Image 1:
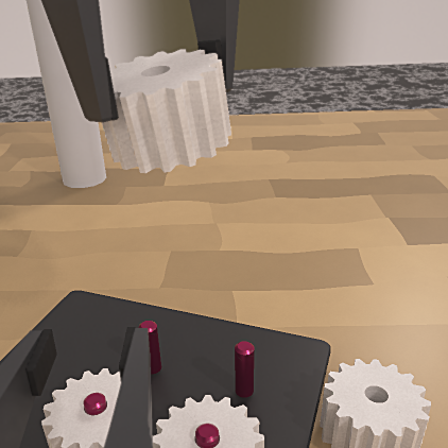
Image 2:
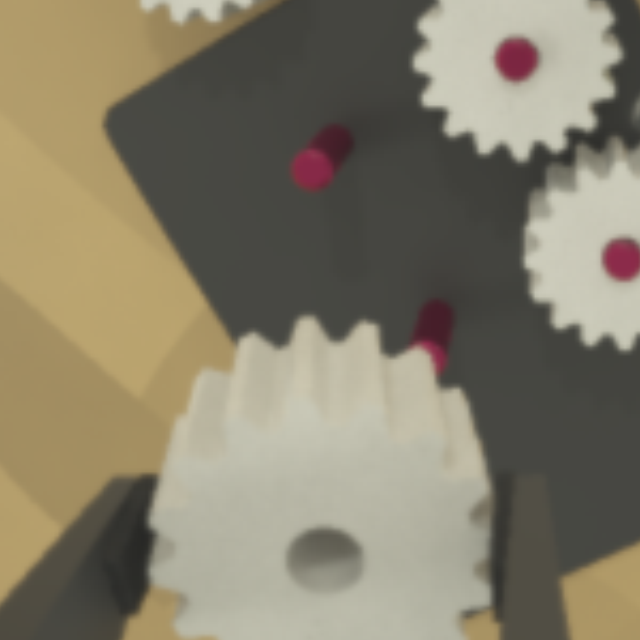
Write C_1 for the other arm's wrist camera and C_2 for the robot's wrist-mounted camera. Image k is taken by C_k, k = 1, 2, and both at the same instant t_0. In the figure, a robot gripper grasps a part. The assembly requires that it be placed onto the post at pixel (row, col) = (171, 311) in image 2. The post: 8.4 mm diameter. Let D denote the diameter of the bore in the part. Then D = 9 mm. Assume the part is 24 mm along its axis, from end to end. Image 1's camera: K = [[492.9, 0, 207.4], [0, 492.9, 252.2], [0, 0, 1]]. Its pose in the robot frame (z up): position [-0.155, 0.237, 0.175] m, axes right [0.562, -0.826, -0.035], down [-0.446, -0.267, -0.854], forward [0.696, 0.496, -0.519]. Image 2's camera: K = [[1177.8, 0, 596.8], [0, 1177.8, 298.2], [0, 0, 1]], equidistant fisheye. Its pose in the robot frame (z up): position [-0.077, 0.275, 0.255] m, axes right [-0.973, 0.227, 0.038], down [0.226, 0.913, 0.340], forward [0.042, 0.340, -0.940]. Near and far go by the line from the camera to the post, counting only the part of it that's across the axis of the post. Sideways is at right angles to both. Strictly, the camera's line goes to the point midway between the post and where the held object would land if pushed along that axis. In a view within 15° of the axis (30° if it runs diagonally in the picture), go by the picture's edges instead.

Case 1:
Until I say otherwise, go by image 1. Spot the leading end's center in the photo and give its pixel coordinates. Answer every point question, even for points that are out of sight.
(171,142)

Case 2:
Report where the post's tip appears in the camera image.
(244,345)

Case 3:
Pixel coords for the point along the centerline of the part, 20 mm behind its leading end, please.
(158,83)

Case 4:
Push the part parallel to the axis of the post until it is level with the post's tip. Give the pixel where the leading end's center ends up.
(186,346)

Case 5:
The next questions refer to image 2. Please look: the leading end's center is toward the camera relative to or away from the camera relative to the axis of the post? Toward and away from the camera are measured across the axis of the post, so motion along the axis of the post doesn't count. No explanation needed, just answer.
Away

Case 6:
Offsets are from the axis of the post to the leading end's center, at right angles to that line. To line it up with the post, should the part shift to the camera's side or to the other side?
the camera's side

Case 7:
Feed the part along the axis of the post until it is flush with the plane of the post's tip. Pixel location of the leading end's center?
(404,252)

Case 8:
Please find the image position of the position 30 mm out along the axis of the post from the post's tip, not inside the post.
(278,213)

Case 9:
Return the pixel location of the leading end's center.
(325,463)

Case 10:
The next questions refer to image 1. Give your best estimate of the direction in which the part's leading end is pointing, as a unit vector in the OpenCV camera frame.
[0.16, 0.78, 0.60]

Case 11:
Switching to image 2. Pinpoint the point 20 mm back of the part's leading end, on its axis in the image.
(325,544)

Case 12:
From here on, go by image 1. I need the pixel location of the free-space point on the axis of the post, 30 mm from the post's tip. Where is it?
(244,288)

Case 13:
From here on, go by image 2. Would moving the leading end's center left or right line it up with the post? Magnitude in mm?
Left, 24.0 mm

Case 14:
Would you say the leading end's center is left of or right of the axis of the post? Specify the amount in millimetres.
Right, 24.0 mm
